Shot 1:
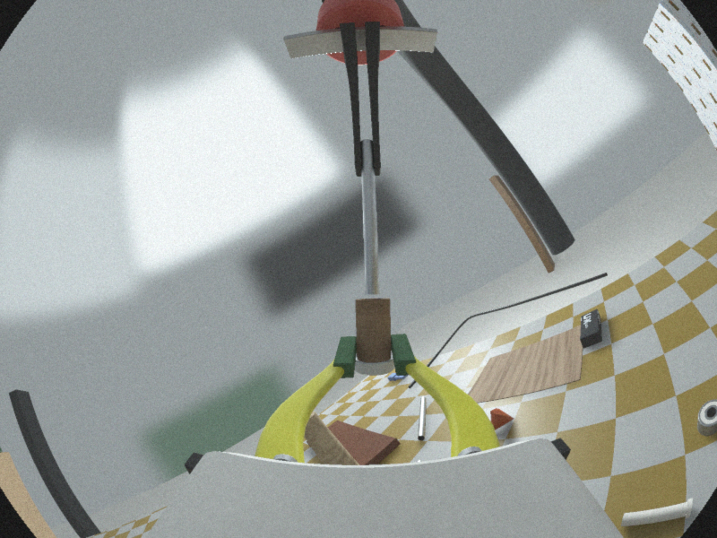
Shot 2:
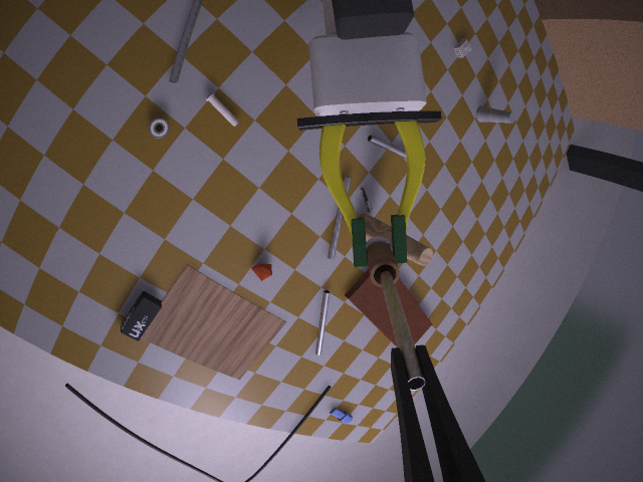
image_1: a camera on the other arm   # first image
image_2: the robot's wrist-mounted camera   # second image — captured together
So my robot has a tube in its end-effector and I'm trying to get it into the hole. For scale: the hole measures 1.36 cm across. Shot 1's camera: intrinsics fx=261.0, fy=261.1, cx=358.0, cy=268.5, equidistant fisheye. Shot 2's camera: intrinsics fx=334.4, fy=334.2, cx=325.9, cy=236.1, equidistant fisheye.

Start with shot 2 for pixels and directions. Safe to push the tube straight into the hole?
Yes. It's lined up and straight, so slide it straight in.
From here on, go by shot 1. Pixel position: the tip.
(372, 294)
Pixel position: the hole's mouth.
(372, 299)
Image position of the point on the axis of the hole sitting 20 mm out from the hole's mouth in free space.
(371, 260)
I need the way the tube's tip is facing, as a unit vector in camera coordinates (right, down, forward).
[0.03, 1.00, -0.07]
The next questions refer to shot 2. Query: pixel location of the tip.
(385, 276)
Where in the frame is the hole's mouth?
(385, 274)
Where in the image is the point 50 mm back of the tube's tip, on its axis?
(400, 327)
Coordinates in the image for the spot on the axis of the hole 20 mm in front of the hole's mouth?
(390, 291)
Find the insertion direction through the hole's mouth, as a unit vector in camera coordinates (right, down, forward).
[0.02, -0.35, 0.93]
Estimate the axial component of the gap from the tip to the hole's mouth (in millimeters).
2 mm
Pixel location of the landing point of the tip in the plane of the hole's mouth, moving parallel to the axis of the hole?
(385, 274)
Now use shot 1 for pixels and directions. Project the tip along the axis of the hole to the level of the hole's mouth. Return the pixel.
(372, 299)
